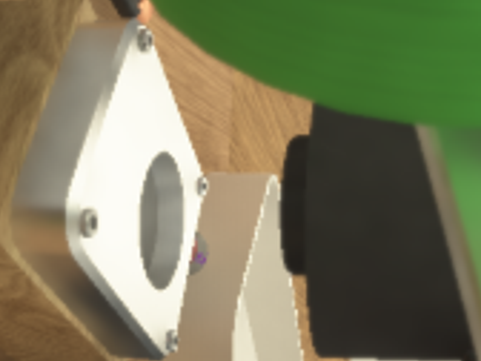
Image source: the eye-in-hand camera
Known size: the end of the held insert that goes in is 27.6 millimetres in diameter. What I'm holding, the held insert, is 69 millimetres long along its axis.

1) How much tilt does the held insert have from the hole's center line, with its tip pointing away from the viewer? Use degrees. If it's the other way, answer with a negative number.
0
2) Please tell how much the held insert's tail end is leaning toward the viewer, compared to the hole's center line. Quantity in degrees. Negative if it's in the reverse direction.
0
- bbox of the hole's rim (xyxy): [138, 150, 184, 290]
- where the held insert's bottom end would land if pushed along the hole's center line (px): (147,201)
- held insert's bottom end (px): (291,205)
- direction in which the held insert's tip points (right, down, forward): [-1.00, -0.03, 0.09]
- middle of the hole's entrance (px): (163,220)
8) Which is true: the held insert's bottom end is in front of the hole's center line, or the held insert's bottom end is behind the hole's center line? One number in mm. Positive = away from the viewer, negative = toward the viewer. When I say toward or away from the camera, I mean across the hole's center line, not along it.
-10.2
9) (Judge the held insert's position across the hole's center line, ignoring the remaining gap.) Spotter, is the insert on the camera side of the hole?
Yes
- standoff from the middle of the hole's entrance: 29.7 mm
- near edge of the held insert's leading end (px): (279,203)
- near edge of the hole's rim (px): (138,220)
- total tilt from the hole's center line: 0°
